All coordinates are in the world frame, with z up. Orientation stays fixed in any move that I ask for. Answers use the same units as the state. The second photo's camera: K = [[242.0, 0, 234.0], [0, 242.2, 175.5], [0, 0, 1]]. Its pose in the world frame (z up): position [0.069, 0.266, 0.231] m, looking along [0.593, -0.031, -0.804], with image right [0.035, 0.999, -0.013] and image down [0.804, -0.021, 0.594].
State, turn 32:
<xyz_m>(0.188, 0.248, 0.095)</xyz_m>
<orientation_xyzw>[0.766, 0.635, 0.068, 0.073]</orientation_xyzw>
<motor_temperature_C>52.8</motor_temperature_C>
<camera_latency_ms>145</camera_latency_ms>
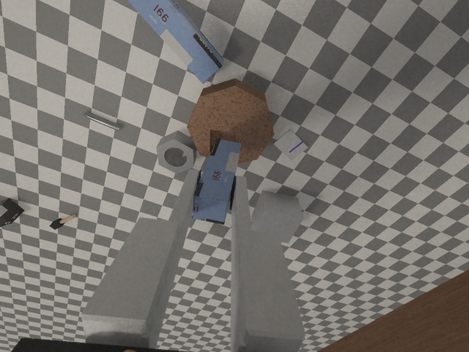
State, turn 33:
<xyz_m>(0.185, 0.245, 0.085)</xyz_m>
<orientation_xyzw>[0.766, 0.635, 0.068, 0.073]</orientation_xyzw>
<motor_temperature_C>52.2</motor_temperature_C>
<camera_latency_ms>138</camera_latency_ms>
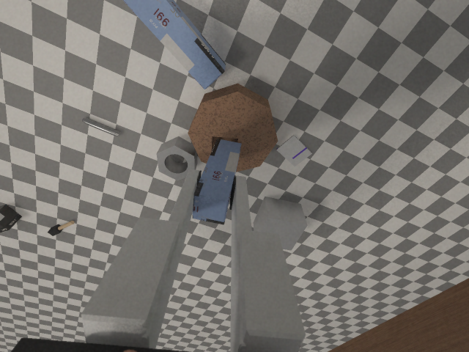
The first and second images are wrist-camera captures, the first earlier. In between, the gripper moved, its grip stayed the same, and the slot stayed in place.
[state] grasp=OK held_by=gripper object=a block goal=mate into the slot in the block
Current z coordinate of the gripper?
0.085

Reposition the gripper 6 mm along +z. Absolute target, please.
(0.185, 0.245, 0.091)

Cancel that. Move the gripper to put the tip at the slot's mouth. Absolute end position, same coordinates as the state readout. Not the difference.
(0.186, 0.241, 0.078)

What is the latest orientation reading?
[0.766, 0.635, 0.068, 0.073]
